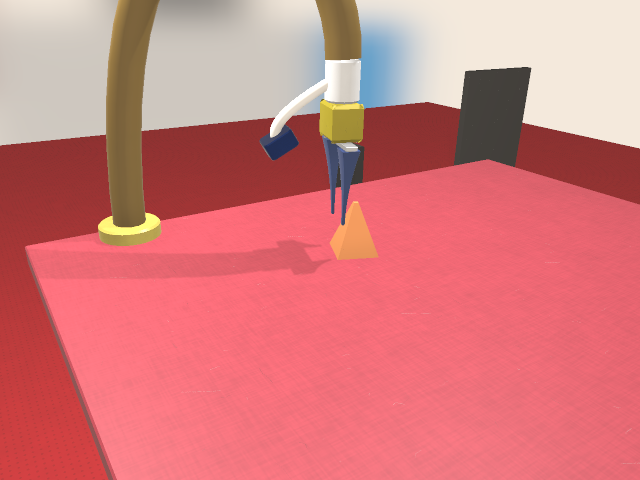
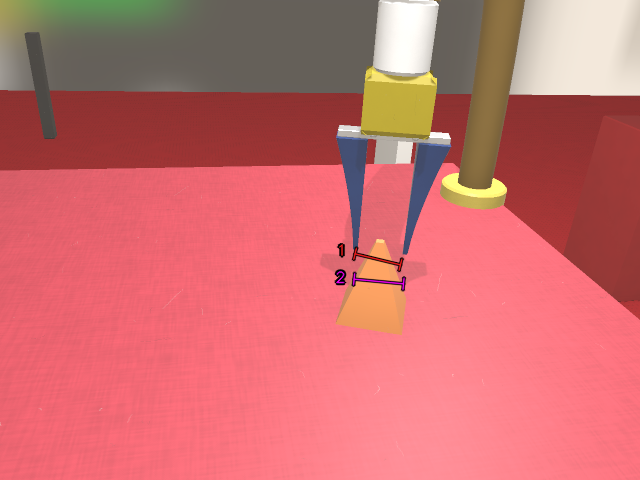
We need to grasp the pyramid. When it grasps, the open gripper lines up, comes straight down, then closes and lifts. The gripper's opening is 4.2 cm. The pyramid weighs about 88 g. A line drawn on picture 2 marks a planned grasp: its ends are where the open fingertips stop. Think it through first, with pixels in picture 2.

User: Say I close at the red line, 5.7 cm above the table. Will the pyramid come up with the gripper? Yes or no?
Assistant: Open fingertips: [355, 253] and [400, 264]
Way in: clear.
The fingers overlap it by 1.7 cm from their tips.
Width at the pads: 1.8 cm
Once gripped, the pads press on it about 20° from head-on.
Weight: about 88 g
Center of mass: [374, 292], 0.3 cm horizontally from the middle of where it's gripped
The pads can hold that.
Answer: Yes
